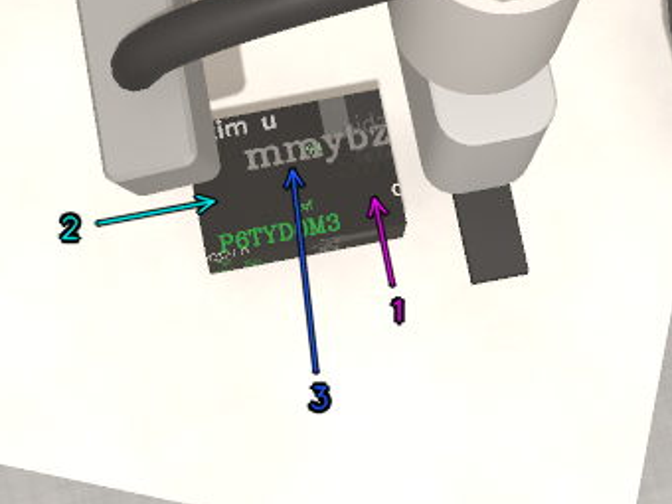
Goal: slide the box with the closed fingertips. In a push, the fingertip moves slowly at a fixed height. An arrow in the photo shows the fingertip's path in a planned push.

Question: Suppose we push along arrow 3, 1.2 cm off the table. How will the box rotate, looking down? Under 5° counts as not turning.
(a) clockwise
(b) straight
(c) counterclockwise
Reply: b
